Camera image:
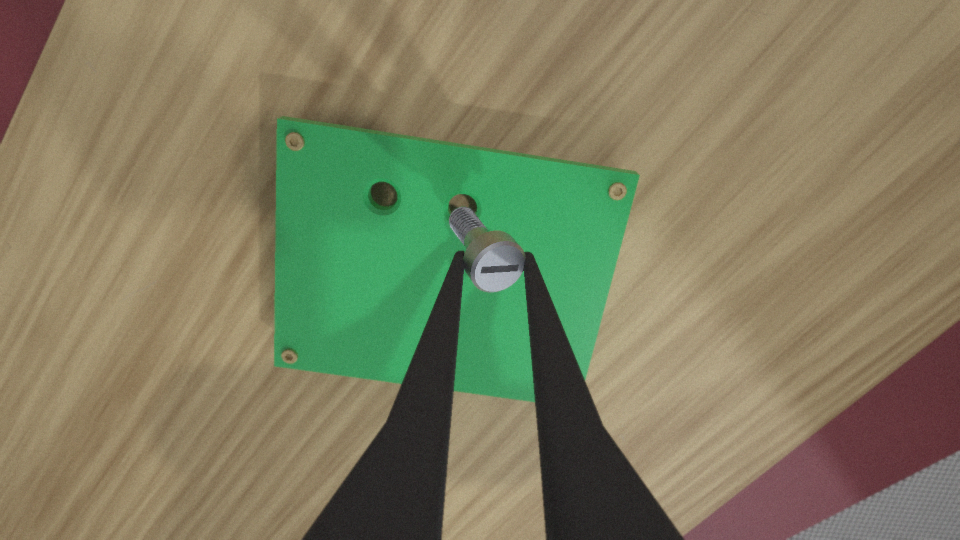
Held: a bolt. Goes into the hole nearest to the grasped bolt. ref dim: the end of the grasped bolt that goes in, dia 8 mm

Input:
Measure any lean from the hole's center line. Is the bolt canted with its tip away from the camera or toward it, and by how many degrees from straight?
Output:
Tip toward the camera, 8°
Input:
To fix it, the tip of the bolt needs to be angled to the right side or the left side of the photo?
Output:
It needs to be angled to the right side.
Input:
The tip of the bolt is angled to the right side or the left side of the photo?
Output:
It is angled to the left side.
